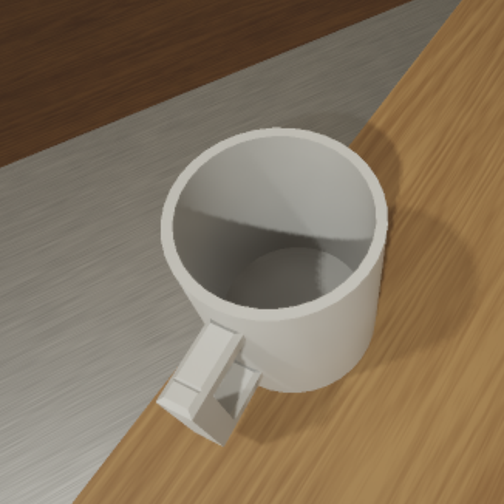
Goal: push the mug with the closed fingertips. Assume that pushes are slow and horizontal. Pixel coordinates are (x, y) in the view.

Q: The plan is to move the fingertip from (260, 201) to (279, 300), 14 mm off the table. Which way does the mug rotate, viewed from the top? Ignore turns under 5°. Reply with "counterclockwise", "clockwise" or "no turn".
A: no turn
